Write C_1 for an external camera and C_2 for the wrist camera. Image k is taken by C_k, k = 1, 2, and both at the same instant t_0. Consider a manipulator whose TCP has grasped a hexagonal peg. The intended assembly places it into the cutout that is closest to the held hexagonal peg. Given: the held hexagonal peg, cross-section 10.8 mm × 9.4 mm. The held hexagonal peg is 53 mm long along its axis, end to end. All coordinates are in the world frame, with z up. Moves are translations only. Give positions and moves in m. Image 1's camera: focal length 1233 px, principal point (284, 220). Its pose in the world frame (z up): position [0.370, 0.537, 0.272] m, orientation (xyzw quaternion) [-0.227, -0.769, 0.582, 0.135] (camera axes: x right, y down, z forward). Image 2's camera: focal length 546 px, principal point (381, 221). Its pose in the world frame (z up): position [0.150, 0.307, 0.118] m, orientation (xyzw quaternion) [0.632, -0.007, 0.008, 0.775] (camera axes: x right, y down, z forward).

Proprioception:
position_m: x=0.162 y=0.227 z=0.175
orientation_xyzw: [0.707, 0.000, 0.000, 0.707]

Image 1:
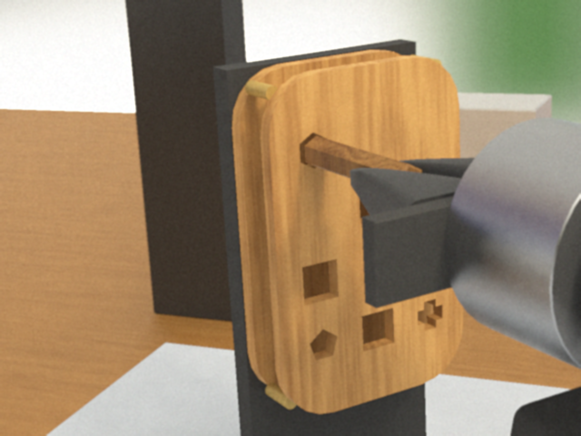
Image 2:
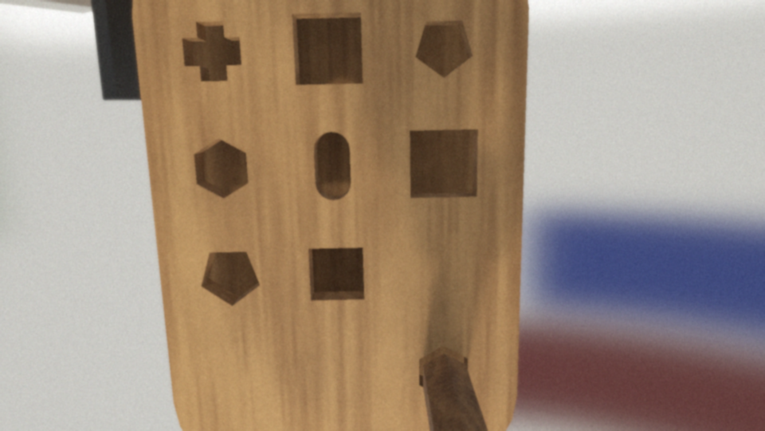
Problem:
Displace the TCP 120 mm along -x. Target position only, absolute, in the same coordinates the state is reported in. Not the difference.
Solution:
x=0.042 y=0.227 z=0.175

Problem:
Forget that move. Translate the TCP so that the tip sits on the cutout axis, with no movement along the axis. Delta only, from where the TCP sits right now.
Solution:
x=0.000 y=0.000 z=0.000
